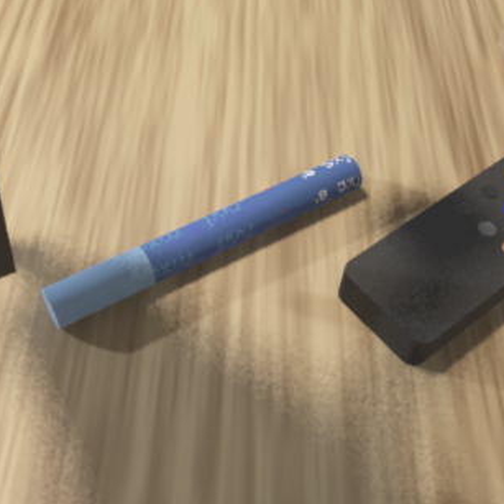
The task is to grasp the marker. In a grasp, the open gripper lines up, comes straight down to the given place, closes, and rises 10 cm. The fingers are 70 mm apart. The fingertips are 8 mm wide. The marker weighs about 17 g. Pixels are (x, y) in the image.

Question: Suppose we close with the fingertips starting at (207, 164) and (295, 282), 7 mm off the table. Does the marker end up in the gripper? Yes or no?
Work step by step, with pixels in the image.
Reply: Way in: clear.
The fingers overlap it by 9 mm from their tips.
Width at the pads: 15 mm
Once gripped, the pads press on it head-on.
Weight: about 17 g
Center of mass: (211, 235), 18 mm horizontally from the middle of where it's gripped
The pads can hold that.
Answer: Yes
